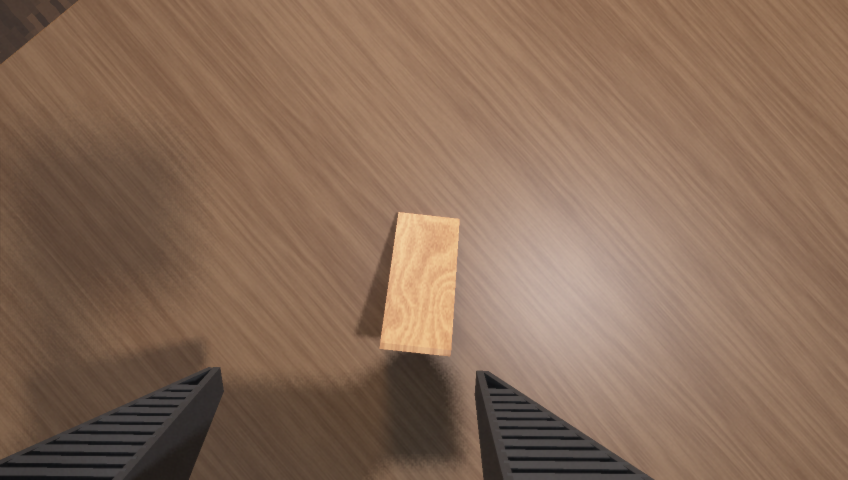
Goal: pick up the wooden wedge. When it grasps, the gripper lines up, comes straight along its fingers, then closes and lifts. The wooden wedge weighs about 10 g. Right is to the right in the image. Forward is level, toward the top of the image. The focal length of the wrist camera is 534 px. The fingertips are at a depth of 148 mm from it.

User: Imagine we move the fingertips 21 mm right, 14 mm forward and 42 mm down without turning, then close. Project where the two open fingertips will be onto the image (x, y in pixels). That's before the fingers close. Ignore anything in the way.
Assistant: (324, 314) and (520, 316)

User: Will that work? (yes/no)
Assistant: yes
